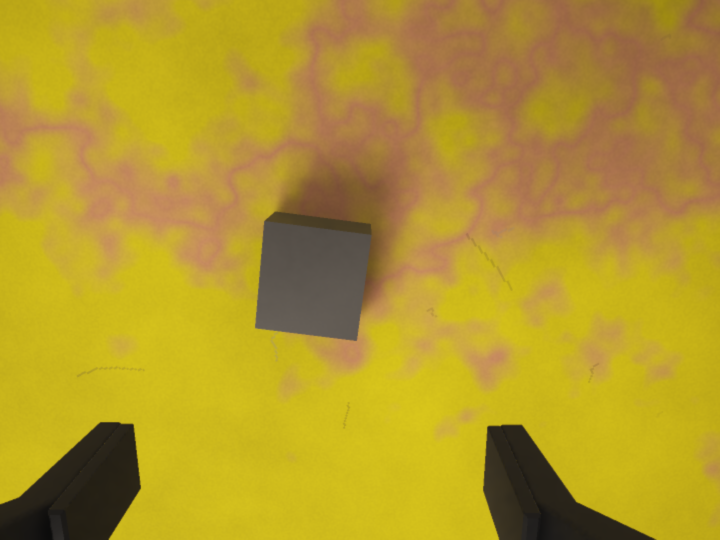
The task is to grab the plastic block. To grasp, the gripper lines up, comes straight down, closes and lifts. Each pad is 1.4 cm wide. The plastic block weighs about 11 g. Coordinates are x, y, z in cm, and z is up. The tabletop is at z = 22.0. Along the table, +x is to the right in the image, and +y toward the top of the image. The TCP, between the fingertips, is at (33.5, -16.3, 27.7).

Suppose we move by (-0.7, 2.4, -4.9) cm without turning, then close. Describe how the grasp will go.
It's held firmly, and lifts cleanly.

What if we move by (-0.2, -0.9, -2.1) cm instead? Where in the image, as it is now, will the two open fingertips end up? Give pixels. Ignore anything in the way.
(170, 435) and (452, 437)

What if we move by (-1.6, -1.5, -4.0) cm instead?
(146, 416) and (388, 418)

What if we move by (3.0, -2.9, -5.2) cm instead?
(322, 441) and (543, 443)

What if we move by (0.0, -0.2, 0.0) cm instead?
(139, 465) and (483, 467)

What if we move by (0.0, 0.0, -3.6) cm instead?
(197, 371) and (453, 372)

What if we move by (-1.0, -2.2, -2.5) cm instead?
(147, 473) and (414, 475)
